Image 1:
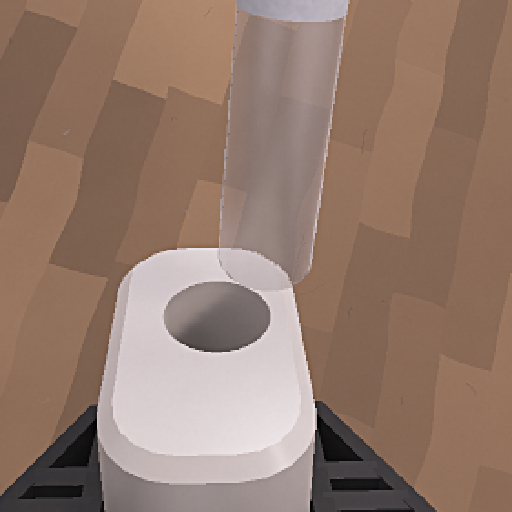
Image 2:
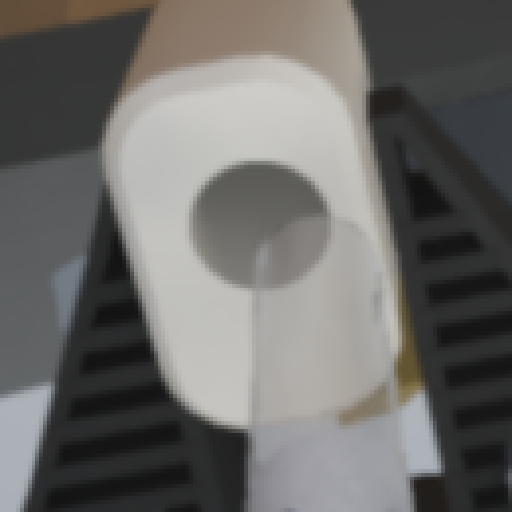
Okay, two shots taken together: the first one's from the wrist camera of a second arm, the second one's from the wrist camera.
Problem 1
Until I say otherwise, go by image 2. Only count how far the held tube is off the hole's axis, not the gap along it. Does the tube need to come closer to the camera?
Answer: No.

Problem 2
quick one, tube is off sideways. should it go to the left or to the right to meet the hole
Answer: to the left

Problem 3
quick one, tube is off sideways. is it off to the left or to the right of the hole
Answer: to the right

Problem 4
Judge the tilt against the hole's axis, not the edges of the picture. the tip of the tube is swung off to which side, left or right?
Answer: left

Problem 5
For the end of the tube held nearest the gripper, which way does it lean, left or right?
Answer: right

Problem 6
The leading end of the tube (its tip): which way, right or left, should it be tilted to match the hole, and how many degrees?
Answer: Right, 3°
